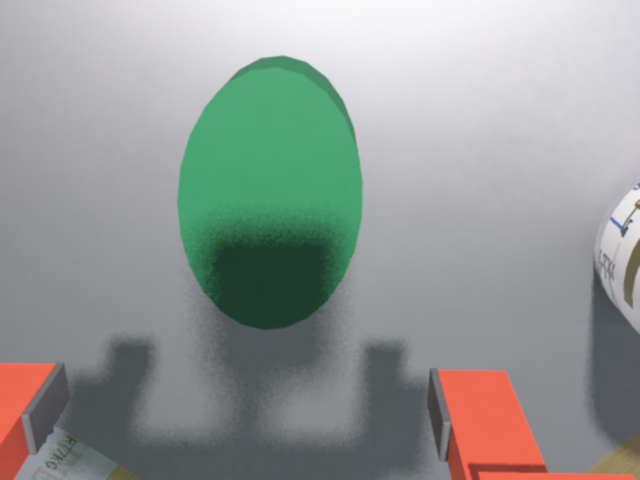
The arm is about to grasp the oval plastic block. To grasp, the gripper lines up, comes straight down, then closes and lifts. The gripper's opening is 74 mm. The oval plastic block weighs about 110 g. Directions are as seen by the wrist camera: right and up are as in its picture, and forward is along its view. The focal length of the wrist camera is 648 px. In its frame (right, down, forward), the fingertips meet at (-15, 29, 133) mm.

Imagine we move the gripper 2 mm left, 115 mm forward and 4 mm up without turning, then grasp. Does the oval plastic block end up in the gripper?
No

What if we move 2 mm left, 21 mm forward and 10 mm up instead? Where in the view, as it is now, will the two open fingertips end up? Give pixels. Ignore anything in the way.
(94, 319) and (404, 324)

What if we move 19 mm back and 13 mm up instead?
(24, 331) and (446, 337)

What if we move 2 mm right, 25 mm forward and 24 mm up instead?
(114, 259) and (418, 263)

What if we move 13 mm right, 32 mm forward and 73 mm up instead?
(166, 67) and (457, 70)

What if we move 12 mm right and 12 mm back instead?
(106, 393) and (501, 399)

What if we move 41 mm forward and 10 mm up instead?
(127, 311) and (402, 315)

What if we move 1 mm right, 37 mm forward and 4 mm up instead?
(125, 335) and (408, 339)
